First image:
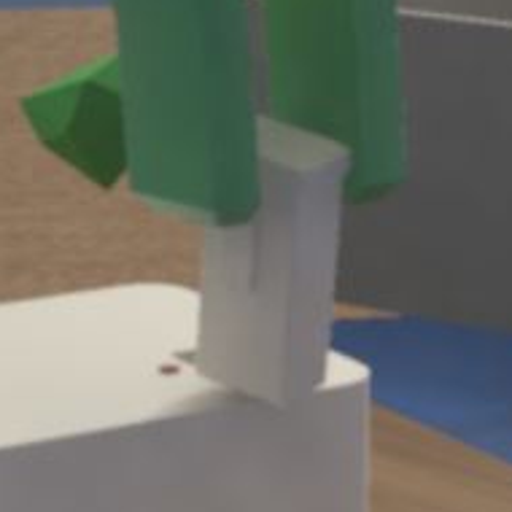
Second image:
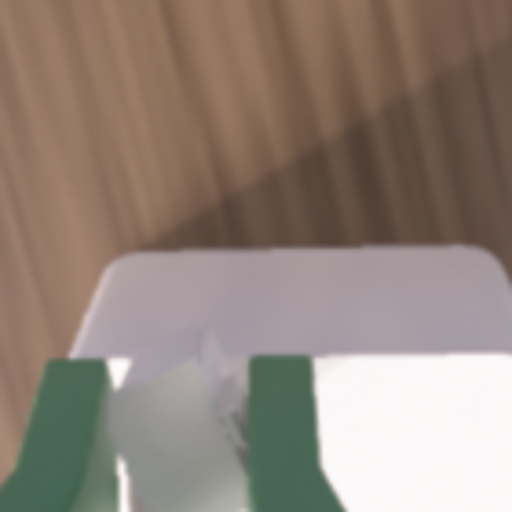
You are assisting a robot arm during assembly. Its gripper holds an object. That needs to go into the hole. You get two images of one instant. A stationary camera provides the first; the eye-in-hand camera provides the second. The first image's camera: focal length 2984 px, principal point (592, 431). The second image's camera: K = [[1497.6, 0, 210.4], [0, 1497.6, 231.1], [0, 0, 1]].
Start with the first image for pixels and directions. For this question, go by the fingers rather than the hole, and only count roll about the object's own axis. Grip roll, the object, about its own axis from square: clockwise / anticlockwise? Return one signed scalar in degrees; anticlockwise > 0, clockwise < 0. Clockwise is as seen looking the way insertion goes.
23

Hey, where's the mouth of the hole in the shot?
(229, 361)

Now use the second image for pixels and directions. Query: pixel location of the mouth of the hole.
(167, 487)

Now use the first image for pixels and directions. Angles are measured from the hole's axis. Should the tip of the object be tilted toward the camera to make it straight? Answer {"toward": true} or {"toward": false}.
{"toward": true}

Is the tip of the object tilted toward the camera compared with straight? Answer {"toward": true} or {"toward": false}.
{"toward": false}

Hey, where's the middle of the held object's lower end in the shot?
(260, 379)

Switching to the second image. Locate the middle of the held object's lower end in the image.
(192, 387)

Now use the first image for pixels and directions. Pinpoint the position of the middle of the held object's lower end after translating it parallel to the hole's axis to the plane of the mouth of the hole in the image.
(260, 392)

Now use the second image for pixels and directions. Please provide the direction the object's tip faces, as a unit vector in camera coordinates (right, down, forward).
[0.03, -0.10, 0.99]

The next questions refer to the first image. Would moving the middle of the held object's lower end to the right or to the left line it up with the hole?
left

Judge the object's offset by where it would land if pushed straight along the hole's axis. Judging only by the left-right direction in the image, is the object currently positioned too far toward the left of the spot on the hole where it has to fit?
No

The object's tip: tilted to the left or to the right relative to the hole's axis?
left

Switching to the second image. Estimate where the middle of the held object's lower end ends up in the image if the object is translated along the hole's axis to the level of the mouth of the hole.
(193, 381)

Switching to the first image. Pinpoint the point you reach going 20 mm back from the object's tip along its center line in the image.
(274, 184)

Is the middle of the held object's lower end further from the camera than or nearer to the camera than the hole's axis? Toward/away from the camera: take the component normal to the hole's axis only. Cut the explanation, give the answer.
nearer

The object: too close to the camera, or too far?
Too close

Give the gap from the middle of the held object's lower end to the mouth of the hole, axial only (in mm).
1.3 mm

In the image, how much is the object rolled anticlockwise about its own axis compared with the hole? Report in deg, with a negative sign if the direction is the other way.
22

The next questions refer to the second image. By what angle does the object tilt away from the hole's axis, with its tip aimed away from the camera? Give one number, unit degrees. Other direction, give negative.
11

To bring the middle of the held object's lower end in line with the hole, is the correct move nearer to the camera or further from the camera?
further
